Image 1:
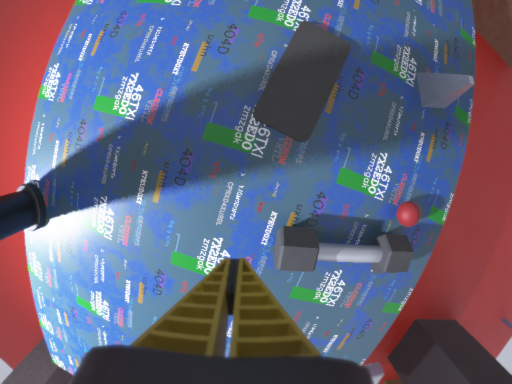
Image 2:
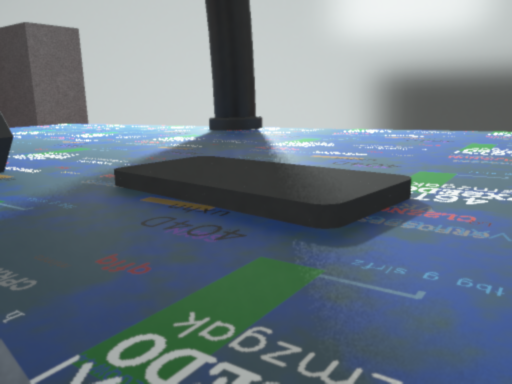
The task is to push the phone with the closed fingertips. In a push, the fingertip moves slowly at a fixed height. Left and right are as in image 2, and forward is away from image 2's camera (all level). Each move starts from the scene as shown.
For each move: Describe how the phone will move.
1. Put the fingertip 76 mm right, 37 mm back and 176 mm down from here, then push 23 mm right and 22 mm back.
It slides along with almost no turn.
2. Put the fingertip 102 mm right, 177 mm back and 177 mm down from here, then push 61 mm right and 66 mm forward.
It slides, and turns counterclockwise by about 40° (seen from above).
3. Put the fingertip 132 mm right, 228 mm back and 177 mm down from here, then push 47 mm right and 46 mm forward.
It slides, and turns counterclockwise by about 15° (seen from above).
